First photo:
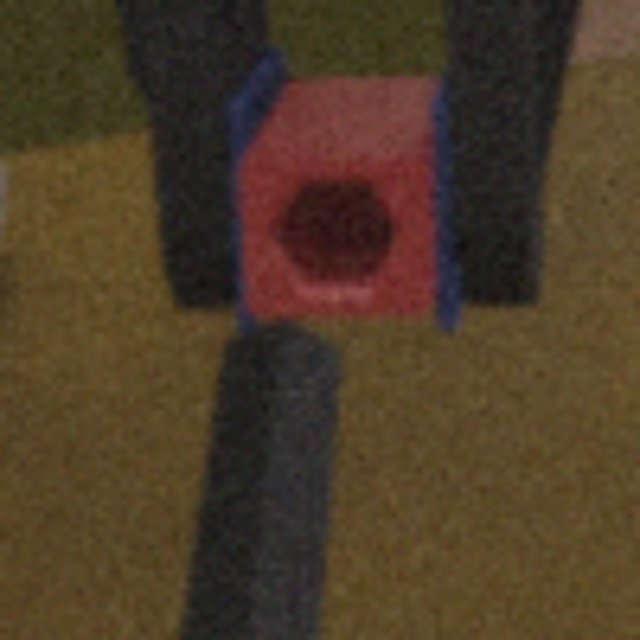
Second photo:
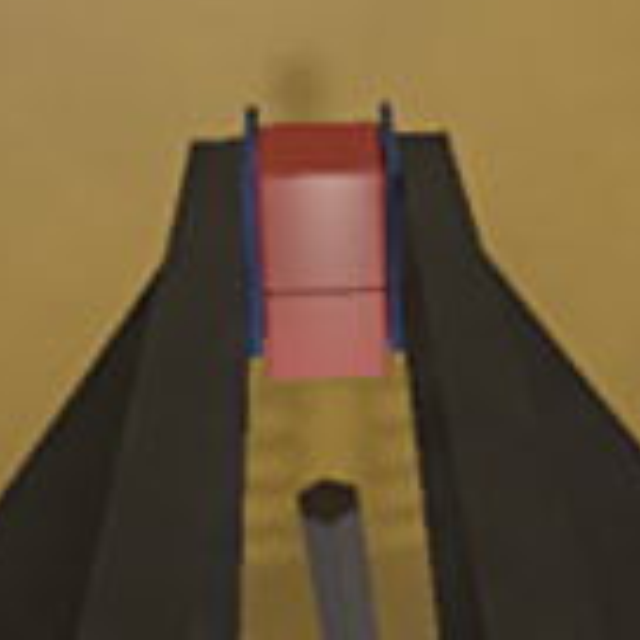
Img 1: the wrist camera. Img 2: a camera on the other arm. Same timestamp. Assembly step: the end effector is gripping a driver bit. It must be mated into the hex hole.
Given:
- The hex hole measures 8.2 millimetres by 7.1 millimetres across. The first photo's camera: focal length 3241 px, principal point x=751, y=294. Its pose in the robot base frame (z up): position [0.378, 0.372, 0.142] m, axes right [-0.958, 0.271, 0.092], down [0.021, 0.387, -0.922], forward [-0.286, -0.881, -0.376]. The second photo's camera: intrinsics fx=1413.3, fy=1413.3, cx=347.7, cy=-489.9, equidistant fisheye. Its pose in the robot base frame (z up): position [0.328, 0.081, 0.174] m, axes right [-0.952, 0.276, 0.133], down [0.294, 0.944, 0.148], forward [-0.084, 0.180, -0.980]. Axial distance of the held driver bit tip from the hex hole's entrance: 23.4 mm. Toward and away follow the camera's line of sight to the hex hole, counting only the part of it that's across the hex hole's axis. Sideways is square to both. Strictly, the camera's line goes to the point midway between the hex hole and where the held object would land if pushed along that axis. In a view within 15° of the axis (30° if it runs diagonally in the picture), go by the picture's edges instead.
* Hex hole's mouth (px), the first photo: x=335, y=237
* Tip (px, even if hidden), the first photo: x=282, y=371
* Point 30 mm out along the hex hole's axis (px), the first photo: x=275, y=379
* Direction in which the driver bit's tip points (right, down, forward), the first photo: [-0.07, -0.47, 0.88]
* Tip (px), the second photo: x=328, y=500
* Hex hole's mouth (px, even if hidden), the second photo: x=327, y=346
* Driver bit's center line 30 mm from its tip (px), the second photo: x=348, y=629
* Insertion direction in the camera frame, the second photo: [-0.02, -1.00, -0.04]
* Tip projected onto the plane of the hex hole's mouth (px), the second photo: x=321, y=338
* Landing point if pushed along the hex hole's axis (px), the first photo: x=328, y=261

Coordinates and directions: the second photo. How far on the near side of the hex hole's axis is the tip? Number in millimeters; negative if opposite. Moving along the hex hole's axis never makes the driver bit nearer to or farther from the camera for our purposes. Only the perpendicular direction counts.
-1.6

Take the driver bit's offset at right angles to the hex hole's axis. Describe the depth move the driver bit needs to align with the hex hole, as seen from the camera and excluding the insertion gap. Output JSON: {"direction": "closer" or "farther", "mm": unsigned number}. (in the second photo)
{"direction": "closer", "mm": 1.6}

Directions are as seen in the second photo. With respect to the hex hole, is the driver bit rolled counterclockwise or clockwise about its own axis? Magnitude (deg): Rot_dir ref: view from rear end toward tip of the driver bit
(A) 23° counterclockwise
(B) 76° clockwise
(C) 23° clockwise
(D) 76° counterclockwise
A

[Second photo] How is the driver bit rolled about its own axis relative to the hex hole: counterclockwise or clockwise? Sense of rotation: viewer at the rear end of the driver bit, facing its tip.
Counterclockwise

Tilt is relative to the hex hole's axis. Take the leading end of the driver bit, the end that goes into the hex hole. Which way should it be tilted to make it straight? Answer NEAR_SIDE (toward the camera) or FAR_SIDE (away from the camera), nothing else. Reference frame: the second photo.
FAR_SIDE

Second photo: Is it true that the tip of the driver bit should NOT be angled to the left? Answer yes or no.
yes

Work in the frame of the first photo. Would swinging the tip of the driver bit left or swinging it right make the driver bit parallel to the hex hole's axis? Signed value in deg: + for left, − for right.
-8
